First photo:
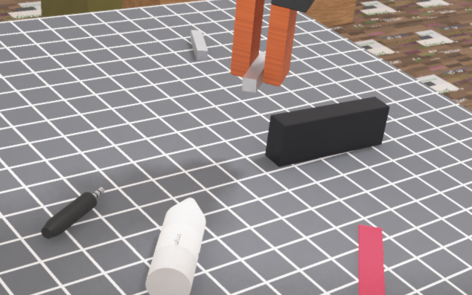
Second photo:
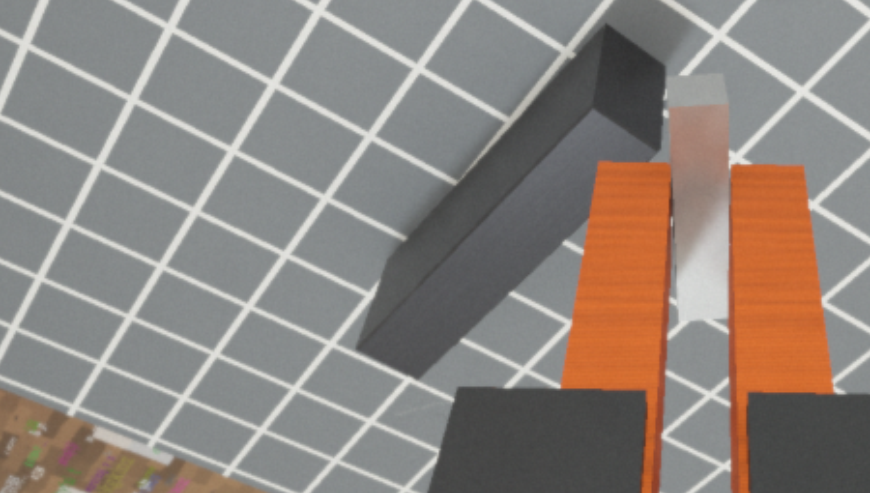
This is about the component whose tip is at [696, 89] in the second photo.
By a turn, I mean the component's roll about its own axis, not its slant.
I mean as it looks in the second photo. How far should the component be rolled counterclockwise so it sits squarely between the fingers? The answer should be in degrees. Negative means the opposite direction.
-5

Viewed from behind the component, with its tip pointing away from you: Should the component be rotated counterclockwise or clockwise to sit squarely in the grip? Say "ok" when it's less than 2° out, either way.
counterclockwise

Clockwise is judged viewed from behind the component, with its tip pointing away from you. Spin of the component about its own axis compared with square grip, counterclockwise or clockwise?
clockwise
